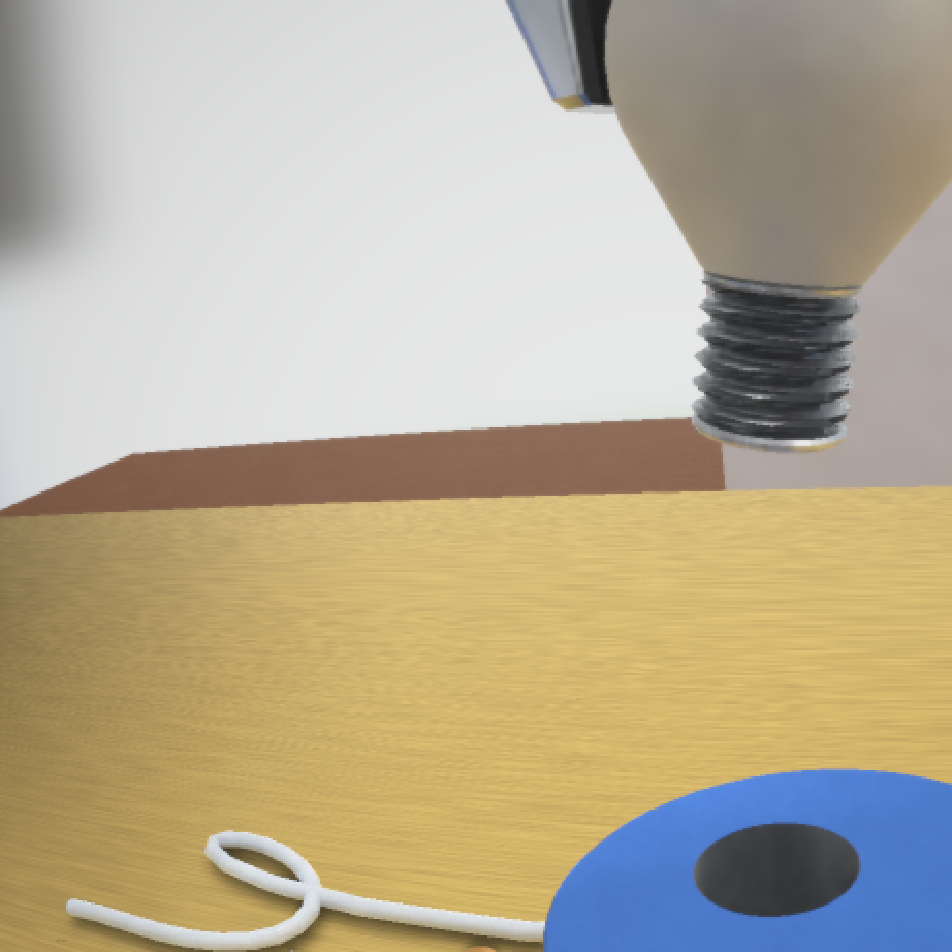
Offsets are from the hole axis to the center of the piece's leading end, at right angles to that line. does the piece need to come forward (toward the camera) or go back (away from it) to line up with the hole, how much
forward, 13 mm
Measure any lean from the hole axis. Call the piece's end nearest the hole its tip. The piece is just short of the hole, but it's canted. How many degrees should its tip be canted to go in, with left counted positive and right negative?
-10°
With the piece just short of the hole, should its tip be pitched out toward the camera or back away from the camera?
Out toward the camera
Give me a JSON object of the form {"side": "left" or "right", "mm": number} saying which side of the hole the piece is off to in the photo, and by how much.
{"side": "right", "mm": 3}
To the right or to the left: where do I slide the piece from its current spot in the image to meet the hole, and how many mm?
To the left, 3 mm
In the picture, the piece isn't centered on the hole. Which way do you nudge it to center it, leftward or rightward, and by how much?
Leftward, 3 mm
